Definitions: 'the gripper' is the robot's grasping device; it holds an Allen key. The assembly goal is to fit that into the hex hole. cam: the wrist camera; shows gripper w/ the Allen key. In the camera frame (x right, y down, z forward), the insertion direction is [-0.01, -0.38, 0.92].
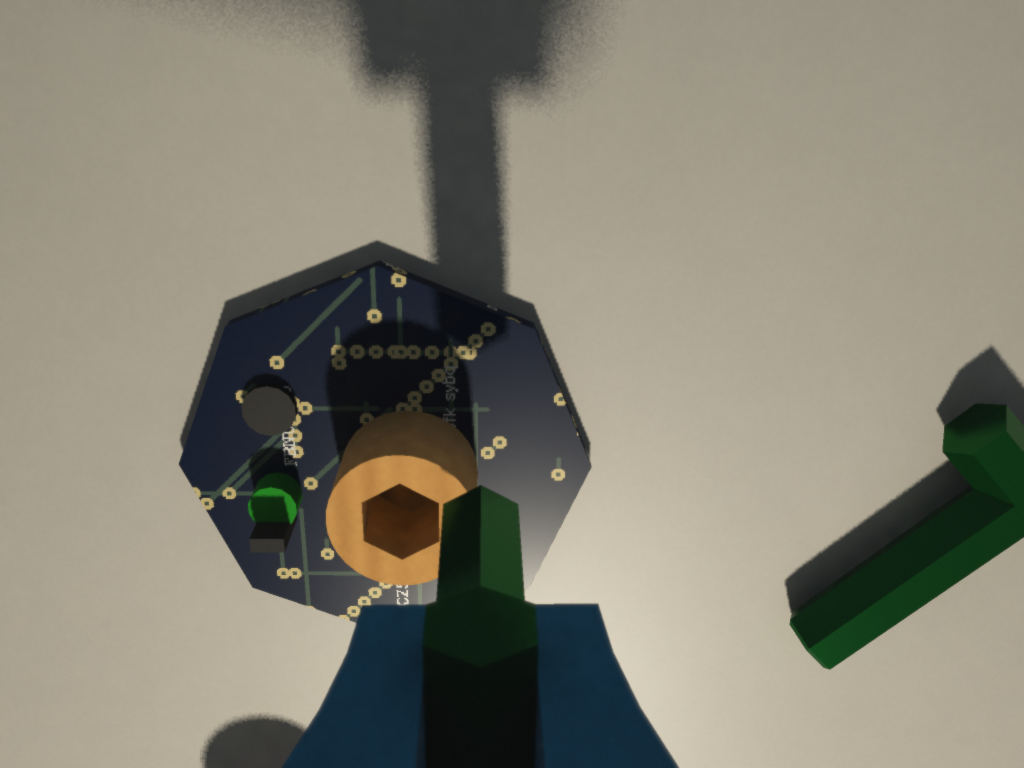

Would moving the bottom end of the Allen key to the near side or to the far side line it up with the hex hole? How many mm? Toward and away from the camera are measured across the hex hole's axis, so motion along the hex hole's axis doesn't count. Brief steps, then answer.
Tip at (480, 520), hex hole at (400, 522)
Gap along the axis ≈ 5.5 mm
Pushed straight in, it lands at (481, 496)
Its miss has a component of 34.0 px to the near side
Scale that way ≈ 7.34 px/mm
Offset = 34.0 / 7.34 = 4.6 mm
Answer: 4.6 mm to the far side

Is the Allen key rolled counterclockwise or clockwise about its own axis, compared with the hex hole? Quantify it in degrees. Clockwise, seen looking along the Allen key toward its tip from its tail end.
0 degrees

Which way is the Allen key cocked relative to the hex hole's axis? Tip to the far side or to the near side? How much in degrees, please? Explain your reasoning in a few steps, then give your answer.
If it were straight, the Allen key would be seen about 31° from end-on
It's seen about 31° from end-on
Its tail end leans 31 - 31 = 0°
Answer: 0 degrees

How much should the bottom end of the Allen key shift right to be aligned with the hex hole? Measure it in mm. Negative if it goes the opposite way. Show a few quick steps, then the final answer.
Tip at (480, 520), hex hole at (400, 522)
Gap along the axis ≈ 5.5 mm
Pushed straight in, it lands at (481, 496)
Its miss has a component of 77.3 px right
Scale that way ≈ 8.43 px/mm
Offset = 77.3 / 8.43 = 9.2 mm
Answer: -9.2

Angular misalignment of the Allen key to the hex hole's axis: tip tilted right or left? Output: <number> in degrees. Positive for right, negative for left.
-1

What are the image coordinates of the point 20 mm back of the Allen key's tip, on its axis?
(480, 630)

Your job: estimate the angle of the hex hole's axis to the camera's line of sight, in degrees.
31

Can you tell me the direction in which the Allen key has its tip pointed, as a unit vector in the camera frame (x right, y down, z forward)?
[-0.03, -0.39, 0.92]

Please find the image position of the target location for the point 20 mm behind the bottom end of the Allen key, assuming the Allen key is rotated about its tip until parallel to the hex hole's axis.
(477, 629)
